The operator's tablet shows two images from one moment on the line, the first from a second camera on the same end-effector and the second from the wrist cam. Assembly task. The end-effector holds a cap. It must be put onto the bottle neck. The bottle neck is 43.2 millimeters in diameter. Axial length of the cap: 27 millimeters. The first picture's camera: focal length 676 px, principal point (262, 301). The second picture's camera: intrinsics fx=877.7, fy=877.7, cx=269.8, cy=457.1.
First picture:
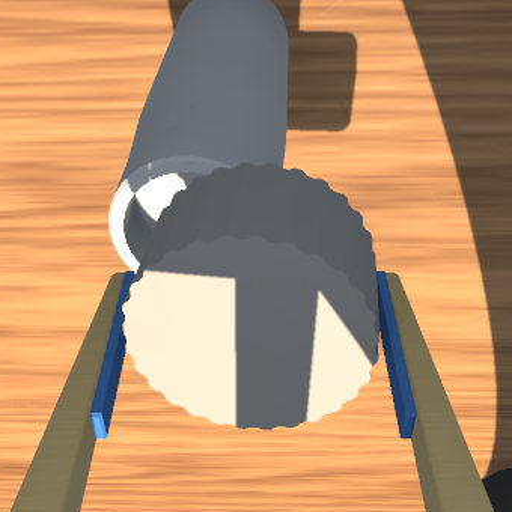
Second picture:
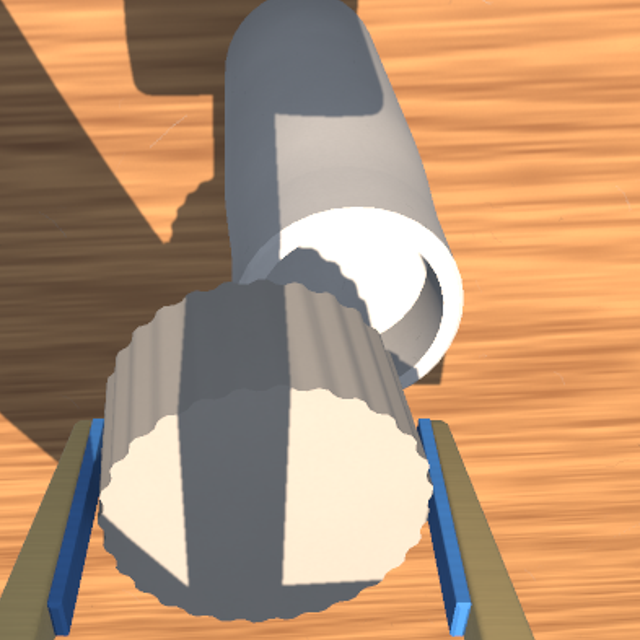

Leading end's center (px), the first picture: (262, 263)
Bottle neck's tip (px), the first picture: (192, 234)
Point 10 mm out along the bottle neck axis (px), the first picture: (188, 257)
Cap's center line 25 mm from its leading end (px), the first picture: (249, 337)
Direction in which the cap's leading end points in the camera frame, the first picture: [0.10, -0.63, 0.77]
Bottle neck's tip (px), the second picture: (348, 317)
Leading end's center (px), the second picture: (252, 407)
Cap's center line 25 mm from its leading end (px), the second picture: (266, 509)
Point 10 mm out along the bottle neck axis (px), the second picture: (354, 347)
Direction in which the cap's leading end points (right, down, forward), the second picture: [-0.10, -0.67, 0.74]
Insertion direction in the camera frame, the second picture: [-0.04, -0.66, 0.75]
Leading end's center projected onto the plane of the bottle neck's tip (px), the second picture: (250, 344)
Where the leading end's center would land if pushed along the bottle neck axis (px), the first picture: (265, 217)

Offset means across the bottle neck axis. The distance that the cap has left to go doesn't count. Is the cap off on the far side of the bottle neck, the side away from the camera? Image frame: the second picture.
Yes

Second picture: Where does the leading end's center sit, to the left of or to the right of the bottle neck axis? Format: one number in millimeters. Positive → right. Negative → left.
-18.9

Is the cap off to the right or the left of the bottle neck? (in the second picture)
It's off to the left.

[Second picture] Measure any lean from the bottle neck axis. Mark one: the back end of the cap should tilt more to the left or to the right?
left

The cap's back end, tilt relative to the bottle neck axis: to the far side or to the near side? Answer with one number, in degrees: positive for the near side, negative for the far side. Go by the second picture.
-1
